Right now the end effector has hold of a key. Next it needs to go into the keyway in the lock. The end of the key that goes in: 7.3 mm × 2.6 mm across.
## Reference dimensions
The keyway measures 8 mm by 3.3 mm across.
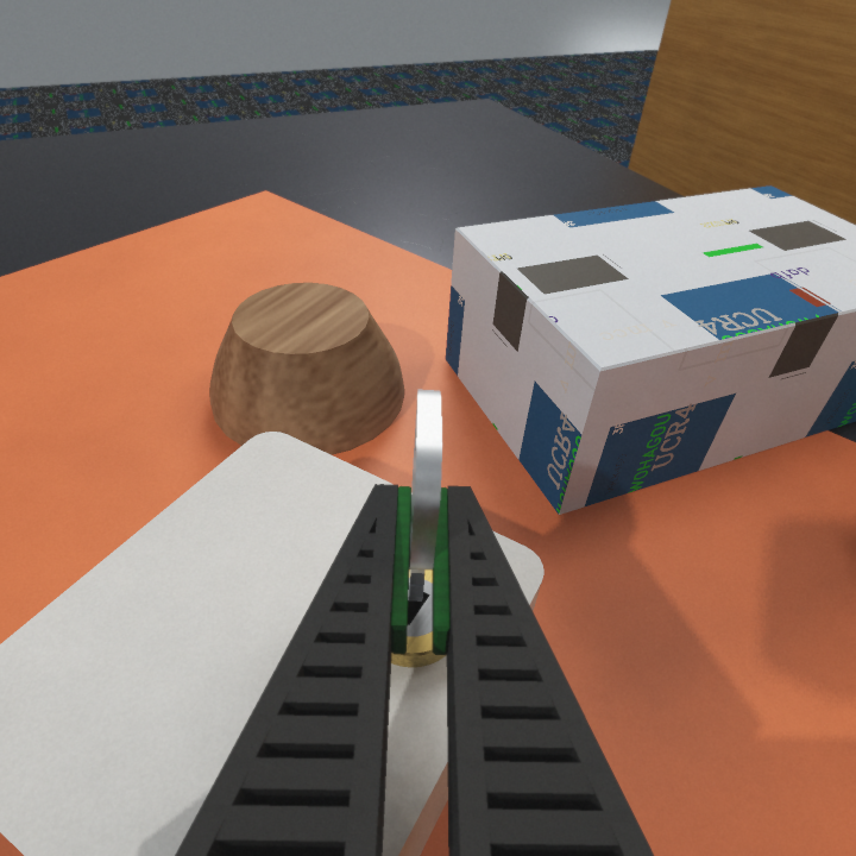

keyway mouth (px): (412, 606)
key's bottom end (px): (415, 596)
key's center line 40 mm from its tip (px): (427, 443)
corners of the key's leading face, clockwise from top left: (408, 591), (422, 592), (421, 601), (408, 600)
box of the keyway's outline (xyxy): [394, 587, 429, 625]
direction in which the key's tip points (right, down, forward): [-0.06, 0.77, 0.63]
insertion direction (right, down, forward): [-0.04, 0.75, 0.67]
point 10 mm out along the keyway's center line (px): (414, 576)
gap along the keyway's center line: 2.3 mm
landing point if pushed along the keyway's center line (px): (415, 602)
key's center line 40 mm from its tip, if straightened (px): (423, 450)
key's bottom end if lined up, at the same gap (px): (412, 599)
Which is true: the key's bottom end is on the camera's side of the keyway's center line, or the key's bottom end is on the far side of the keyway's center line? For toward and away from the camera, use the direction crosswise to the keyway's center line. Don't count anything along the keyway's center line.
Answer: far side
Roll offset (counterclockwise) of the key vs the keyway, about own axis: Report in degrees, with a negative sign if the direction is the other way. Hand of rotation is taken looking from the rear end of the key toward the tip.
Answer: 30.0
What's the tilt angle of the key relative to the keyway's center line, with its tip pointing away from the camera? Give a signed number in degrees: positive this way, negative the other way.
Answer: -2.3
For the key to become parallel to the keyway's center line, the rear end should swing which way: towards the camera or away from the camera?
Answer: towards
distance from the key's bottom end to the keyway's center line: 0.9 mm
